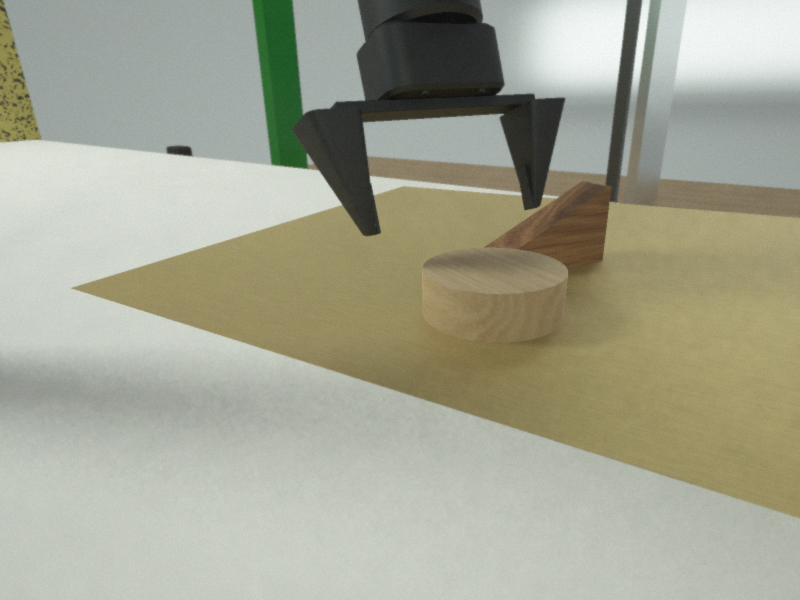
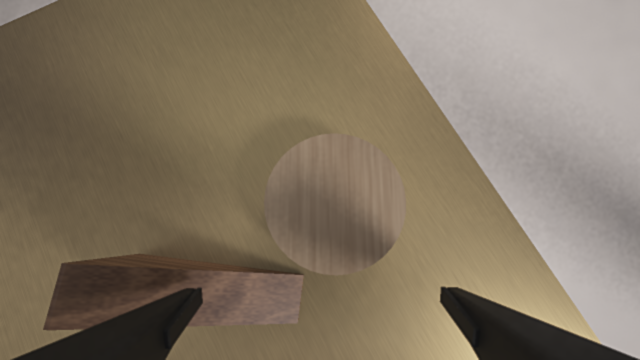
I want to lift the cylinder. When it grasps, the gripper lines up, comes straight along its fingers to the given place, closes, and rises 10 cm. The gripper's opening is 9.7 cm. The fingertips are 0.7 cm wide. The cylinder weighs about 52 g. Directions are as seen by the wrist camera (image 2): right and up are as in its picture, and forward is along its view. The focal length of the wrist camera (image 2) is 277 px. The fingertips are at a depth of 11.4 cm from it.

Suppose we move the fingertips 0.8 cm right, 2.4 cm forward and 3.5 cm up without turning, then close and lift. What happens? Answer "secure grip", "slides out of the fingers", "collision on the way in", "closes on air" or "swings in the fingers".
secure grip
